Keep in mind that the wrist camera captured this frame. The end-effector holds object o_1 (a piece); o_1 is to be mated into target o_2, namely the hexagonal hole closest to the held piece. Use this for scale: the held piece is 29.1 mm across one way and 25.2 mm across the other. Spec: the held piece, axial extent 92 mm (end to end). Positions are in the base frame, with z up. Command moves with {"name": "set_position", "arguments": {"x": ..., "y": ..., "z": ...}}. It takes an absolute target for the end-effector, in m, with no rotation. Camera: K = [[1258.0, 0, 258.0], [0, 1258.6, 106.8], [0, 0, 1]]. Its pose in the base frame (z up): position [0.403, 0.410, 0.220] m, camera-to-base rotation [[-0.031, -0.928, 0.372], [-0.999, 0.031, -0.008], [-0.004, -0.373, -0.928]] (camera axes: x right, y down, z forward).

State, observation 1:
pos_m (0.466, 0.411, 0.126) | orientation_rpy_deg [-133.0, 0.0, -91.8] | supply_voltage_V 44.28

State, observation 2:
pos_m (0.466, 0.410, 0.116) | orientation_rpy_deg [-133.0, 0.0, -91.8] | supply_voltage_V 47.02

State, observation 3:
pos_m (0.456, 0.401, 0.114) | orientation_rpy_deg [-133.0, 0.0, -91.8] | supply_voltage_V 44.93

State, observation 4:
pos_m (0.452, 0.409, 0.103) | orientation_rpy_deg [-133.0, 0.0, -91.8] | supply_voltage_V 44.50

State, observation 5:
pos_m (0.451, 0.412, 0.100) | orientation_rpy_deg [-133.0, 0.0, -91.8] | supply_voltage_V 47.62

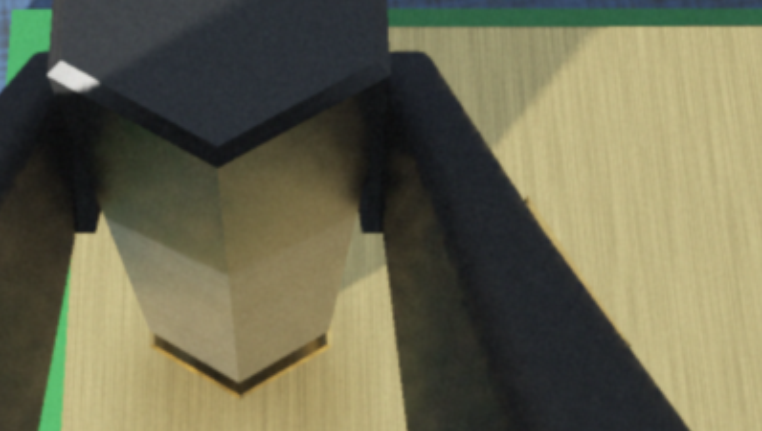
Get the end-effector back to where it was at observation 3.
{"name": "set_position", "arguments": {"x": 0.456, "y": 0.401, "z": 0.114}}

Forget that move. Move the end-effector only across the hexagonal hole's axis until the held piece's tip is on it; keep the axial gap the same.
{"name": "set_position", "arguments": {"x": 0.451, "y": 0.412, "z": 0.100}}
